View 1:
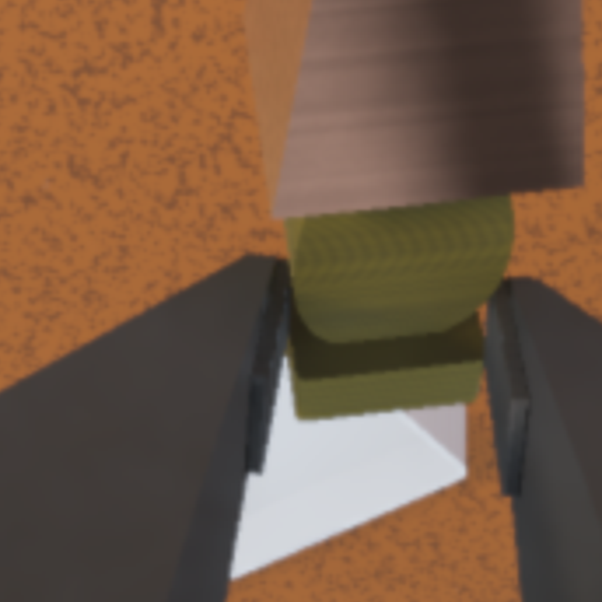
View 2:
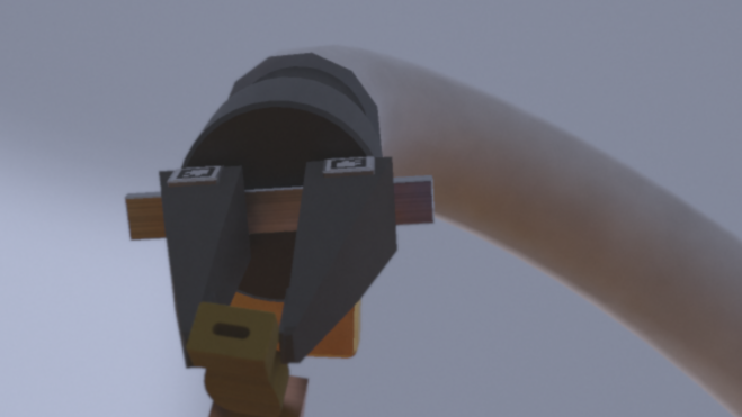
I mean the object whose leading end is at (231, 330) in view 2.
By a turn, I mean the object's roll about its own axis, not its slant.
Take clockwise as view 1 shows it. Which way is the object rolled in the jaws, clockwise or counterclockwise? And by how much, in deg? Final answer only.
13 deg counterclockwise
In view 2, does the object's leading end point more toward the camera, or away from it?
Toward
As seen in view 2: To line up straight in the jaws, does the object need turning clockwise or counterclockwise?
Counterclockwise
